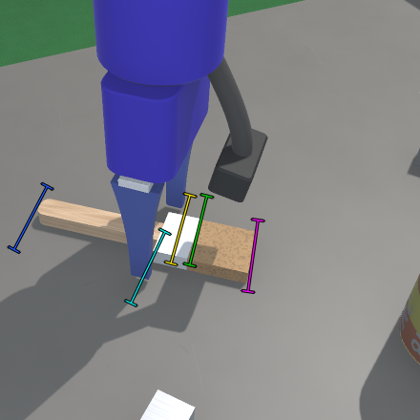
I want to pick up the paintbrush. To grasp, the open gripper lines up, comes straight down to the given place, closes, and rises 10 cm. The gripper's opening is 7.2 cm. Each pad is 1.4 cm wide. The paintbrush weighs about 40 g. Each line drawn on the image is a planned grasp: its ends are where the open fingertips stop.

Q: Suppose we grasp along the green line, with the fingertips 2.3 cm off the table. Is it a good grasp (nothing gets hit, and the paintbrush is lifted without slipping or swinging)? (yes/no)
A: no
